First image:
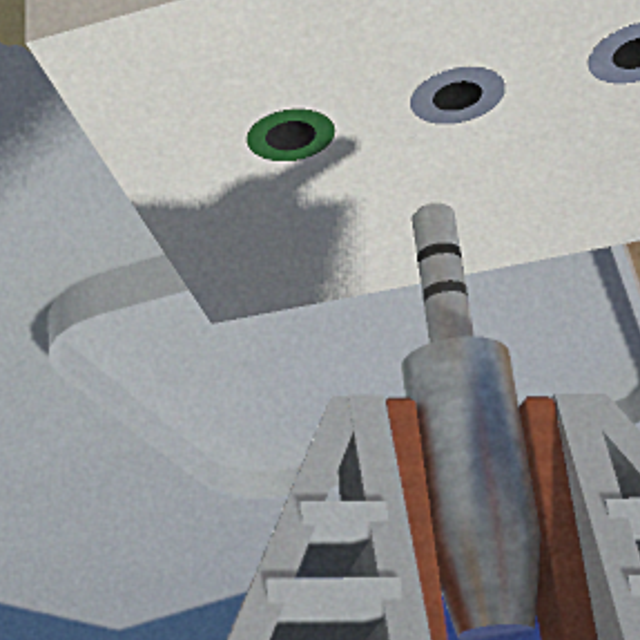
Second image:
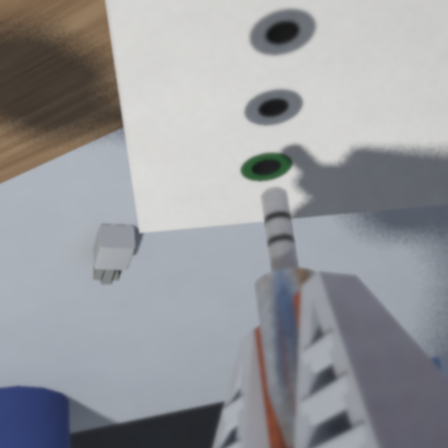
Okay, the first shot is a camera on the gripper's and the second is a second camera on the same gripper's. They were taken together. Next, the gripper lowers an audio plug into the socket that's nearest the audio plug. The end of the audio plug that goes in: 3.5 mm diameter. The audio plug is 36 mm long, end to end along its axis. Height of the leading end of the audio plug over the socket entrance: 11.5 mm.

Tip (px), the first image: (432, 210)
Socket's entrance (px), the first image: (457, 95)
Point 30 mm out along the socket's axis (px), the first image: (510, 410)
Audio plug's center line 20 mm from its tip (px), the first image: (465, 430)
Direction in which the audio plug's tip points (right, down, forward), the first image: [-0.02, -0.91, 0.42]
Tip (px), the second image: (273, 191)
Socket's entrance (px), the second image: (273, 107)
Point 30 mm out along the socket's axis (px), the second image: (303, 301)
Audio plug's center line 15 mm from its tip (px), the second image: (288, 289)
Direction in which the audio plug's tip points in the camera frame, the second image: [-0.02, -0.91, 0.42]
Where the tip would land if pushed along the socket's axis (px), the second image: (263, 123)
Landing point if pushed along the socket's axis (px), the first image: (415, 97)
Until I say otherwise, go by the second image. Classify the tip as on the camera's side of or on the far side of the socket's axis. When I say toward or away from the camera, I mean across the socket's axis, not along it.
Far side
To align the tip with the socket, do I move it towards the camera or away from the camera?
Towards
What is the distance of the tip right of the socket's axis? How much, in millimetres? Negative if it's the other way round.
-1.7
